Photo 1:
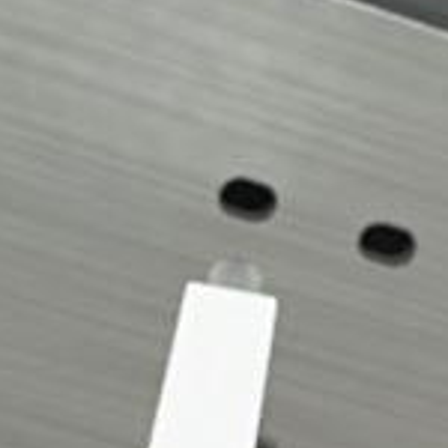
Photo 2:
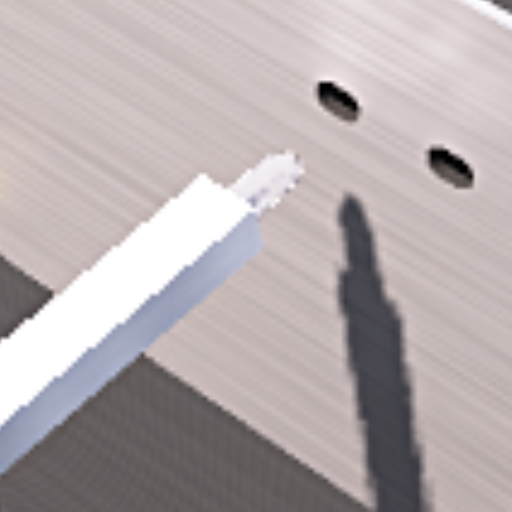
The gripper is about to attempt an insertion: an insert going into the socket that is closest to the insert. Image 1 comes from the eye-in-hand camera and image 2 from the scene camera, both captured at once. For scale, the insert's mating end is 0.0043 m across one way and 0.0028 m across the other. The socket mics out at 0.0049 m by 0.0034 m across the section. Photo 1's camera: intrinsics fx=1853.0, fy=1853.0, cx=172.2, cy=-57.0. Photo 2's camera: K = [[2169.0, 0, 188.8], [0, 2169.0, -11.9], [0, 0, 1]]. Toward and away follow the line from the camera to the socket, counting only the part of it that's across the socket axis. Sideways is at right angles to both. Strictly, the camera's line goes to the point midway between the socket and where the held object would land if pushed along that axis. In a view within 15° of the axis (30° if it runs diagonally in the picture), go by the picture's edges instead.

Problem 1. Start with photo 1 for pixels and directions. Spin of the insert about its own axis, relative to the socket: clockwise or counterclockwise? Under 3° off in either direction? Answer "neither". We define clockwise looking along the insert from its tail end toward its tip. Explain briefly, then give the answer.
Across its tip, its midline runs from [226, 261] to [250, 265]
Matched to the socket, that would run from [226, 258] to [249, 267]
So it's rolled about 12° counterclockwise
So: Counterclockwise

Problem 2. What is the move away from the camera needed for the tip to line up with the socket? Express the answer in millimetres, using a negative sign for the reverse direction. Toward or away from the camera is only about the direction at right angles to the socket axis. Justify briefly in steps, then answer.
Photo 1: tip at [238, 263], socket at [247, 200]
Photo 2: tip at [294, 159], socket at [337, 102]
Let g be the gap along the axis, d the offset away from photo 1's camera, and s the offset to the right in photo 1
s ≈ -1.9 mm
In photo 1 it looks 5.1 mm out along the axis: 0.39 g + 0.92 d + 0.01 s = 5.1
In photo 2 it looks 6.9 mm out along the axis: 0.77 g + 0.33 d - 0.54 s = 6.9
Solving: g = 6.4 mm, d = 2.8 mm
So: -2.8

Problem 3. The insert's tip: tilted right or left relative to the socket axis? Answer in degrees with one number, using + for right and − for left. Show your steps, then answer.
Tip at [238, 263]
20 mm back along its center line: [211, 405]
If it were straight, that would be at [259, 372]
The difference has a component of 53.7 px left
At about 13.2 px/mm, that's 53.7 / 13.2 = 4.1 mm
Its tail end leans asin(4.1 / 20) = 12° that way, so its tip points right
So: 12

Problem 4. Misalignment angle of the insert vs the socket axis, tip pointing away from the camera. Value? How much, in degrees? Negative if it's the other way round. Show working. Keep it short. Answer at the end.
Tip at [238, 263]
20 mm back along its center line: [211, 405]
If it were straight, that would be at [259, 372]
The difference has a component of 25.5 px away from the camera
At about 11.98 px/mm, that's 25.5 / 11.98 = 2.1 mm
Its tail end leans asin(2.1 / 20) = 6° that way, so its tip points toward the camera
So: -6
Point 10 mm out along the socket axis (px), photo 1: [257, 245]
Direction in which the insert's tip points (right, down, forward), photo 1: [0.14, -0.38, 0.91]
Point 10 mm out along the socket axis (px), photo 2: [276, 154]
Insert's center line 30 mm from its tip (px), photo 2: [68, 351]
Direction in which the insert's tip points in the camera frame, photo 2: [0.72, -0.56, 0.42]
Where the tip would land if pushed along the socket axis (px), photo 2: [332, 126]
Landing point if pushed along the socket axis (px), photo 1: [232, 234]
